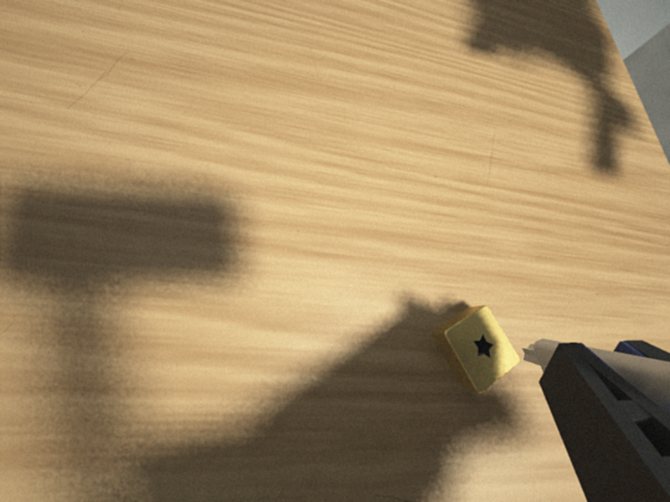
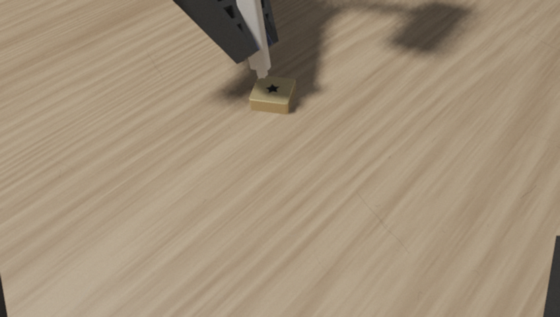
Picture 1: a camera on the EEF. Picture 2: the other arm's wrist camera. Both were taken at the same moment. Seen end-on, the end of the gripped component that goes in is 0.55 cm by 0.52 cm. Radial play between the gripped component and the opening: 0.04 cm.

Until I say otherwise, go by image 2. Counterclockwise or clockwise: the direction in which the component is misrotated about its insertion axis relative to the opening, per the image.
clockwise
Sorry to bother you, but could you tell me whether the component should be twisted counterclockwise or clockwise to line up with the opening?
Counterclockwise
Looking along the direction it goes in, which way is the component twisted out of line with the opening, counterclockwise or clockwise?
It's twisted 8° clockwise out of line.
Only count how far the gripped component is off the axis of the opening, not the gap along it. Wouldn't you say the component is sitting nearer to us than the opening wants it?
Yes
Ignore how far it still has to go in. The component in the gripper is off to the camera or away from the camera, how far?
To the camera, 2.8 mm.
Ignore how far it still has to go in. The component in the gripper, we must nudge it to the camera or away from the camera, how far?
Away from the camera, 2.8 mm.
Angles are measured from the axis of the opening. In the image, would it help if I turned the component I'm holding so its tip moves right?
No
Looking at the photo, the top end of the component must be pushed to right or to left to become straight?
right
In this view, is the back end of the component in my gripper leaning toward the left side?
Yes
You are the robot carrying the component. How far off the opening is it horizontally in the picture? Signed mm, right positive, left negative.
-4.6 mm
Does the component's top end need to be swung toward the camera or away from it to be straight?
The top end needs to be swung toward the camera.
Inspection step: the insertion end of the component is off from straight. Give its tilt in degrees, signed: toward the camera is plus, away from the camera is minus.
8°
